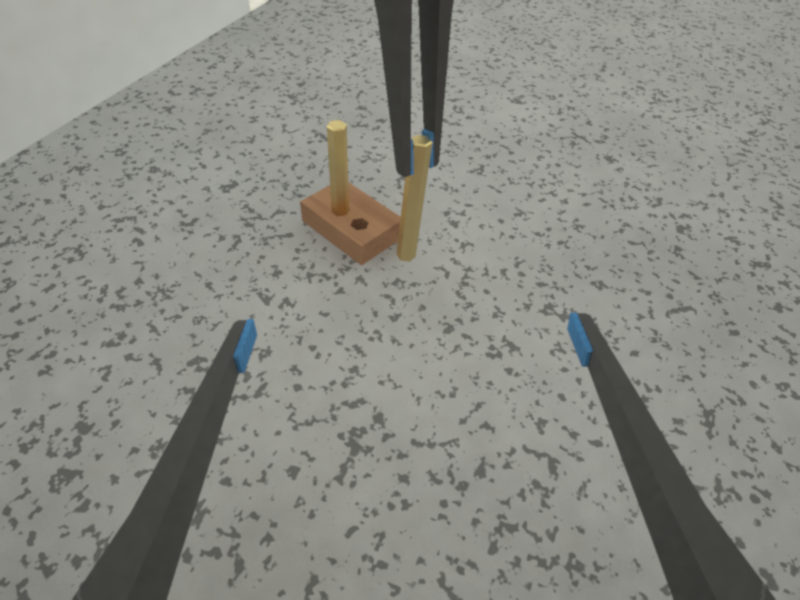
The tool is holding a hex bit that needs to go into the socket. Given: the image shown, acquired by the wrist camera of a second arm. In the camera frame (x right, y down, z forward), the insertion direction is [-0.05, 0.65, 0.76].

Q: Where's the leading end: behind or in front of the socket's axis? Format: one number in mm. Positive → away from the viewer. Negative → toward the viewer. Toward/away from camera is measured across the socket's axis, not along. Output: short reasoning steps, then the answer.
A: Leading end at [405, 256], socket at [359, 224]
Gap along the axis ≈ 2.3 mm
Pushed straight in, it lands at [405, 259]
Its miss has a component of 34.1 px toward the viewer
Scale that way ≈ 1.35 px/mm
Offset = 34.1 / 1.35 = 25.3 mm
So: -25.3
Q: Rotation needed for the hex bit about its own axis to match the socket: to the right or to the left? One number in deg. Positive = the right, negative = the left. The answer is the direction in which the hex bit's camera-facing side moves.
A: +23
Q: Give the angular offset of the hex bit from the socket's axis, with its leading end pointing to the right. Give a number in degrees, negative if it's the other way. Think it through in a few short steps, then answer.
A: Leading end at [405, 256]
50 mm back along its center line: [417, 166]
If it were straight, that would be at [412, 170]
The difference has a component of 5.0 px to the right
At about 2.38 px/mm, that's 5.0 / 2.38 = 2.1 mm
Its top leans asin(2.1 / 50) = 2° that way, so its leading end points to the left
So: -2
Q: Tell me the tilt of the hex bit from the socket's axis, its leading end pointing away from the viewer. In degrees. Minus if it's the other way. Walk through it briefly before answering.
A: If it were straight, the hex bit would be seen about 46° from end-on
It's seen about 50° from end-on
Its top leans 50 - 46 = 4° away from the viewer, so its leading end points toward the viewer
So: -4
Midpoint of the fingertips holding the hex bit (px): [417, 169]
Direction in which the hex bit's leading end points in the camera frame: [-0.09, 0.71, 0.70]
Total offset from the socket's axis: 34.7 mm
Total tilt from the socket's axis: 5°
